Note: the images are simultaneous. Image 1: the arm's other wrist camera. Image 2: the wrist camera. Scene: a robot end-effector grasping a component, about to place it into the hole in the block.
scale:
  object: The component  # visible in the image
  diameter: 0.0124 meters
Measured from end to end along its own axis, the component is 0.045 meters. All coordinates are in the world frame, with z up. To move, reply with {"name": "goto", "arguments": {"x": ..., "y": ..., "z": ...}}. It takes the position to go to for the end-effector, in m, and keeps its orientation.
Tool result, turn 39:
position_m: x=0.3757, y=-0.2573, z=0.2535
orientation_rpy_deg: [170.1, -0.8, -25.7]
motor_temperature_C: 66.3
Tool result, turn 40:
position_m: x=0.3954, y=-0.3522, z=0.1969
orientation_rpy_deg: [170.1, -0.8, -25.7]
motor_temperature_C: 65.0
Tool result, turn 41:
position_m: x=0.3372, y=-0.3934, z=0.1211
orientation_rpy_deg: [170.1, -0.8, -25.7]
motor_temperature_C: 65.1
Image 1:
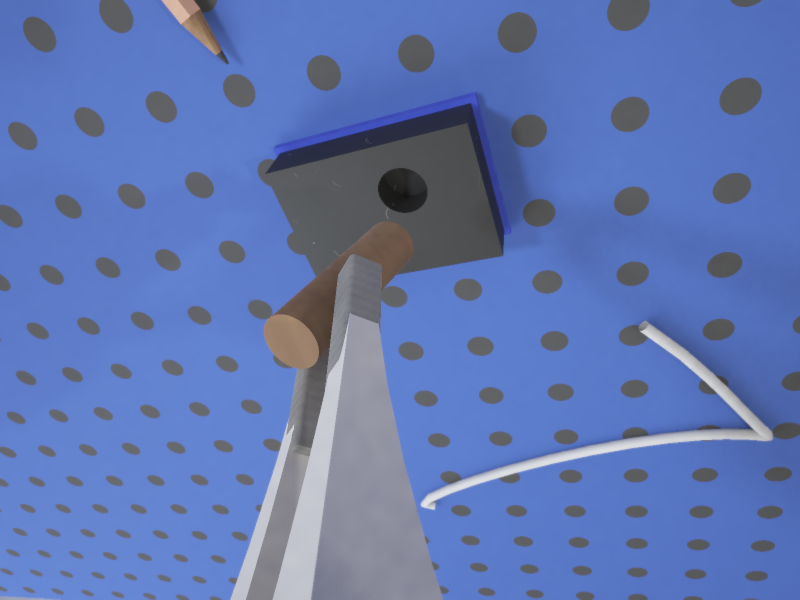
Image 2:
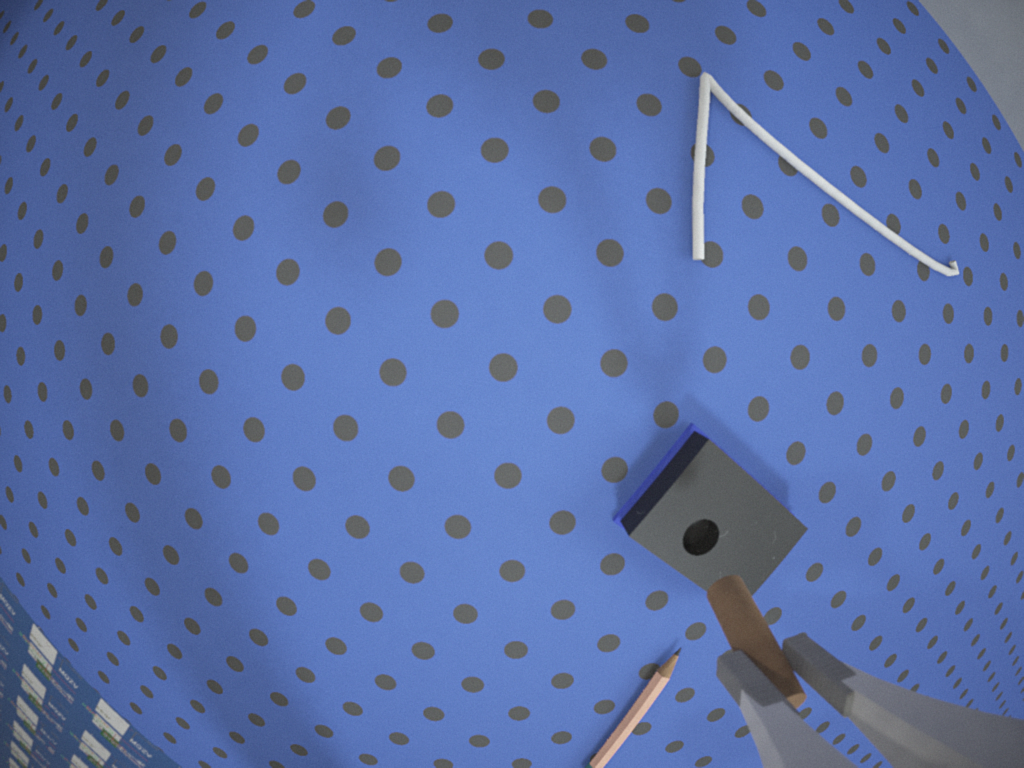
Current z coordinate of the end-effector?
0.1211
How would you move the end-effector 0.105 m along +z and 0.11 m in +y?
{"name": "goto", "arguments": {"x": 0.3372, "y": -0.2834, "z": 0.2261}}
